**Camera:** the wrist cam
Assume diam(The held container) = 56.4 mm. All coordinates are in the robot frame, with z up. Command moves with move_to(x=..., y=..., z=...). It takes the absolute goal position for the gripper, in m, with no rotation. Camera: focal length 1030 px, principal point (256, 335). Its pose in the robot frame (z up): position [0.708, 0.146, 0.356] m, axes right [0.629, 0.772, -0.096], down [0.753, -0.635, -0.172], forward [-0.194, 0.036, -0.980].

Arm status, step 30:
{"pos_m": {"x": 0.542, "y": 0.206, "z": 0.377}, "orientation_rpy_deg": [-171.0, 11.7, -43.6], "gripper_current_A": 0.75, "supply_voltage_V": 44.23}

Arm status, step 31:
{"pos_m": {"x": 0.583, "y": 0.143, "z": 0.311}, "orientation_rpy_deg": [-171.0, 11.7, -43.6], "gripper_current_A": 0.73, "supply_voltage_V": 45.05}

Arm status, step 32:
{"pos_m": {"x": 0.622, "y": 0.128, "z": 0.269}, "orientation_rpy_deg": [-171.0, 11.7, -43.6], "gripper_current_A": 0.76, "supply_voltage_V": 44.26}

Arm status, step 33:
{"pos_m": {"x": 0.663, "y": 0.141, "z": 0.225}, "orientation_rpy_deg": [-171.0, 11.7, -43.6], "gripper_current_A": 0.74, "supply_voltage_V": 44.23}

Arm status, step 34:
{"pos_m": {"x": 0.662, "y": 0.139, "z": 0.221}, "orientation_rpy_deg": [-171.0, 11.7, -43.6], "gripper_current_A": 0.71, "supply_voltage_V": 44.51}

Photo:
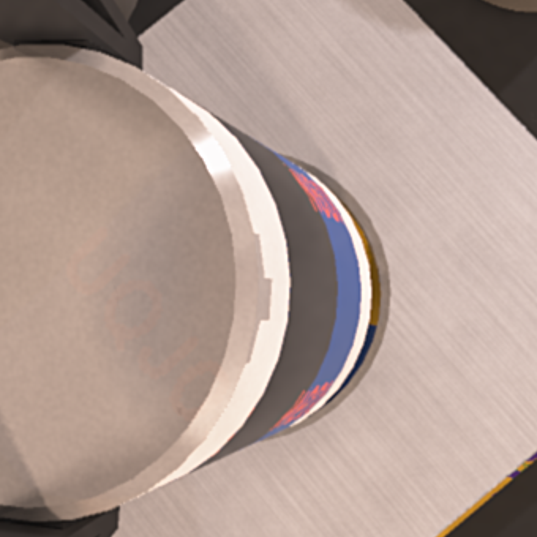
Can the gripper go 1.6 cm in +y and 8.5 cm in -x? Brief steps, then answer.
Now at {"x": 0.662, "y": 0.139, "z": 0.221}
Move by {"x": -0.085, "y": 0.016, "z": 0.000}
x: 0.662 - 0.085 = 0.577
y: 0.139 + 0.016 = 0.155
z: 0.221 + 0.000 = 0.221
Answer: move_to(x=0.577, y=0.155, z=0.221)
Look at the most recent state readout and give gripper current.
0.71 A
